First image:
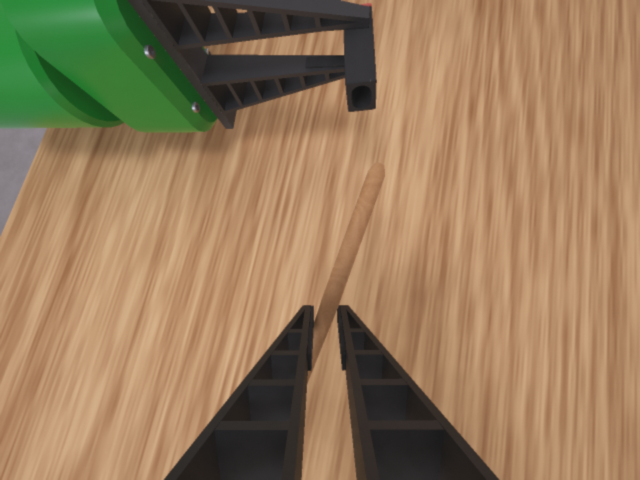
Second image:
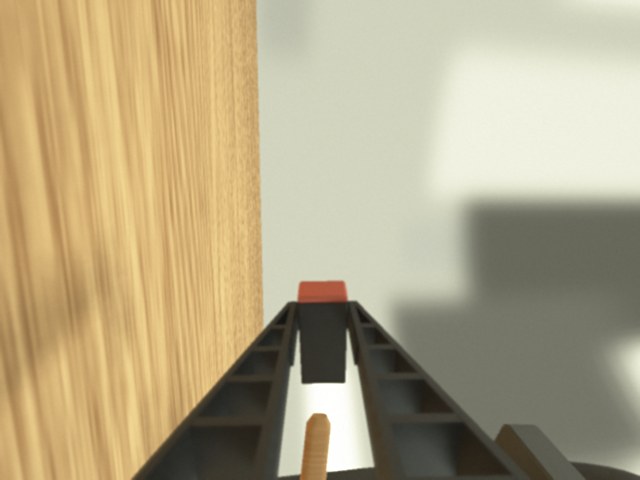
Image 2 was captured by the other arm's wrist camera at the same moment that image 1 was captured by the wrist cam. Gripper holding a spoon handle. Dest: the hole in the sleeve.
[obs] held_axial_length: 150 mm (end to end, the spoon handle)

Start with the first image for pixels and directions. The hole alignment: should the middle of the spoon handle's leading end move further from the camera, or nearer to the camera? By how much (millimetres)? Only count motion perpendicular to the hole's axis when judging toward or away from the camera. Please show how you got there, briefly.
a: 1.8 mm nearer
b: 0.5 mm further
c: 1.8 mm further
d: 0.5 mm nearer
The first image: leading end at x=378, y=166, hole at x=361, y=97
The second image: leading end at x=319, y=415, hole at x=323, y=372
Let g be the gap along the axis, d the offset away from the first image's camera, and s the offset to the right in the first image
s ≈ 5.3 mm
In the first image it looks 24.4 mm out along the axis: 0.77 g + 0.64 d - 0.02 s = 24.4
In the second image it looks -1.7 mm across the axis (right is positive): -1.0 d + 0.02 s = -1.7
Solving: g = 30.3 mm, d = 1.8 mm
Answer: a
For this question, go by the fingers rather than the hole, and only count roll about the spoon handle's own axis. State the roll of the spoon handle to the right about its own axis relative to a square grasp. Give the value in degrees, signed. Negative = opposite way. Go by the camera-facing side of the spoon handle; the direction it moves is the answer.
-2
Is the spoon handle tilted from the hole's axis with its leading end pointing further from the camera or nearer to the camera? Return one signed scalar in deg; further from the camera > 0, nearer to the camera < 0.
-7
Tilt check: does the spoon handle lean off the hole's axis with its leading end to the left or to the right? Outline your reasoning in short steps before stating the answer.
Leading end at x=378, y=166
50 mm back along its center line: x=334, y=289
If it were straight, that would be at x=387, y=299
The difference has a component of 53.3 px to the left
At about 2.82 px/mm, that's 53.3 / 2.82 = 18.9 mm
Its back end leans asin(18.9 / 50) = 22° that way, so its leading end points to the right
Answer: Right
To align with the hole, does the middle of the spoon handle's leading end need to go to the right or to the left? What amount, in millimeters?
5.3 mm left
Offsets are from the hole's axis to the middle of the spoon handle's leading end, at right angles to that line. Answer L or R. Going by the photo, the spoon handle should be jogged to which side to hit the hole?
L
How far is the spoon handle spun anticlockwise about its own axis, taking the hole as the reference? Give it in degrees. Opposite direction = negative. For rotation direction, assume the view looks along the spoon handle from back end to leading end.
-9
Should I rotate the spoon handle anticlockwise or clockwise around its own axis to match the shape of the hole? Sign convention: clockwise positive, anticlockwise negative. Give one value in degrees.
-9
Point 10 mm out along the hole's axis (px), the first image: x=362, y=118
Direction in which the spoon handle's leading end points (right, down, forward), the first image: [0.34, -0.94, 0.06]
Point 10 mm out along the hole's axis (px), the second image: x=323, y=391
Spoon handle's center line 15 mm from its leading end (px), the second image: x=316, y=448
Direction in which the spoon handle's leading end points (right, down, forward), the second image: [0.11, -0.99, 0.02]
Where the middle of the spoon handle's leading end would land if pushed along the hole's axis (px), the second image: x=319, y=362
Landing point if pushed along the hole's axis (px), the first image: x=374, y=98
